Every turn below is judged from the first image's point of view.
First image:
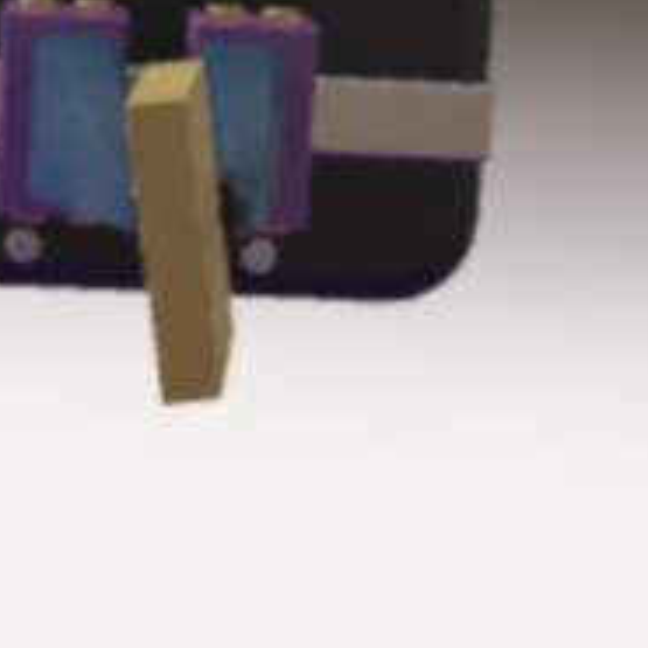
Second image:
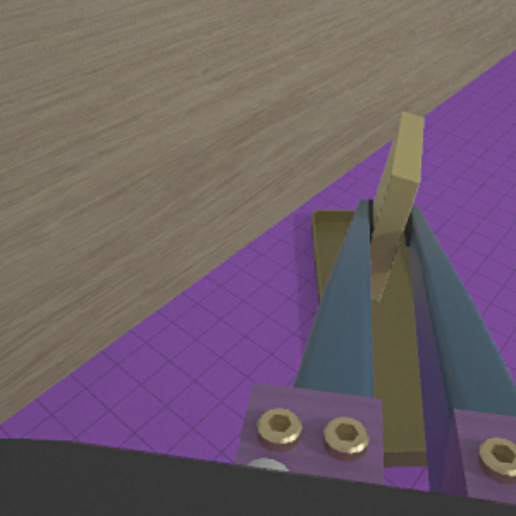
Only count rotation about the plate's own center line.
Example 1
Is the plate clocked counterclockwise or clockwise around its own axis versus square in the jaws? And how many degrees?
Counterclockwise, 10 deg
